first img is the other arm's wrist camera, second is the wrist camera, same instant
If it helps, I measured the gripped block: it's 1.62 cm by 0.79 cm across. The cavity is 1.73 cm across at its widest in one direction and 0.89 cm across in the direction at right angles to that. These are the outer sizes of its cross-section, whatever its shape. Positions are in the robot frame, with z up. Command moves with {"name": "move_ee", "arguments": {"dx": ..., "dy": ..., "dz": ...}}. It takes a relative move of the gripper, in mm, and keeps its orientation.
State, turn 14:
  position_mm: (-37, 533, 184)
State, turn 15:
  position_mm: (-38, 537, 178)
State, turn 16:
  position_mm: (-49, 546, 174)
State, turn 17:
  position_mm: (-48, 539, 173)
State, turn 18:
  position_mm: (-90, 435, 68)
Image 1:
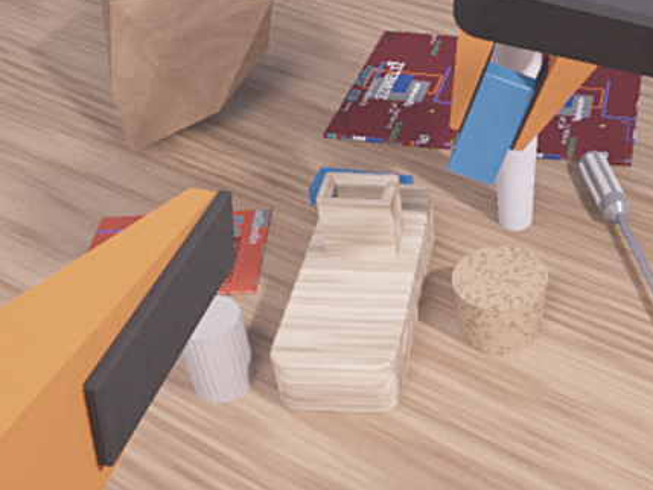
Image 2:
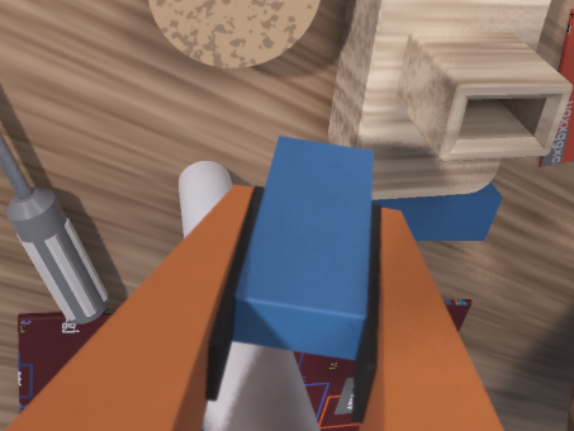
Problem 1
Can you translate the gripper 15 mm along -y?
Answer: {"name": "move_ee", "arguments": {"dx": 0, "dy": -15, "dz": 0}}
